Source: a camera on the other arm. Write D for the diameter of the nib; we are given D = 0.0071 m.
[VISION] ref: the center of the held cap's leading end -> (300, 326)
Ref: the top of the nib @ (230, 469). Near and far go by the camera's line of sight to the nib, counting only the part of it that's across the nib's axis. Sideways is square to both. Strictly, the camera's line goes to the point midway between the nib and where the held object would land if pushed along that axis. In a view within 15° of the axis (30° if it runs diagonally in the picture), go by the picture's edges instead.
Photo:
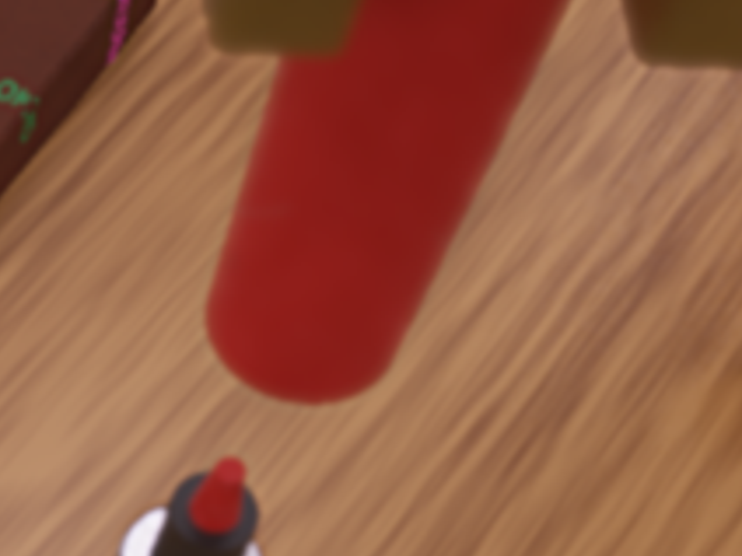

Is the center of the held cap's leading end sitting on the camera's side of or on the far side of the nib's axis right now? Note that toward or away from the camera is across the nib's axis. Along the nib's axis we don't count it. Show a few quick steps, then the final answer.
Leading end at (300, 326), nib at (230, 469)
Gap along the axis ≈ 19.0 mm
Pushed straight on, it lands at (235, 483)
Its miss has a component of 11.3 px towards the camera
Scale that way ≈ 12.57 px/mm
Offset = 11.3 / 12.57 = 0.9 mm
Answer: camera's side
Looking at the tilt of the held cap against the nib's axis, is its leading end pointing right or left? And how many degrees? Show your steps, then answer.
Leading end at (300, 326)
20 mm back along its center line: (391, 95)
If it were straight, that would be at (395, 94)
The difference has a component of 3.3 px left
At about 21.21 px/mm, that's 3.3 / 21.21 = 0.2 mm
Its back end leans asin(0.2 / 20) = 1° that way, so its leading end points right
Answer: 1° right
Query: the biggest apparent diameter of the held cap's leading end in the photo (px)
197
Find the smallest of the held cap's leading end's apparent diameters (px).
155
